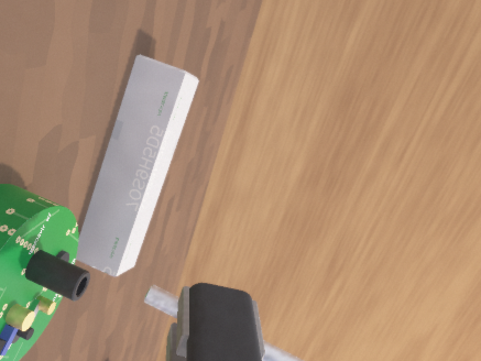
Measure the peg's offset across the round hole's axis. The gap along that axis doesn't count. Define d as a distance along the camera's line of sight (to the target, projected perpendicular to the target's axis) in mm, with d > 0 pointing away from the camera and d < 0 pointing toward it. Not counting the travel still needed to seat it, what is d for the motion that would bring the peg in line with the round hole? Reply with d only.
-1.4
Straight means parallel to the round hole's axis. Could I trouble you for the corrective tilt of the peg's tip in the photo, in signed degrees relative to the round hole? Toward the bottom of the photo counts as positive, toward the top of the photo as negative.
+2.5°
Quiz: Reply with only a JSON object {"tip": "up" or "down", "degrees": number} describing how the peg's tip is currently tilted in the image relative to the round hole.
{"tip": "up", "degrees": 2.5}
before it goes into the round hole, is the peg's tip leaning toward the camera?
yes
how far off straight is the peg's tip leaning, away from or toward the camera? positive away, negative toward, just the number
-2.5°
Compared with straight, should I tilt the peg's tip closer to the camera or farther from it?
Farther from the camera.
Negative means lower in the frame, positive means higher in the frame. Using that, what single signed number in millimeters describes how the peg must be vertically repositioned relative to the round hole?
-6.0 mm
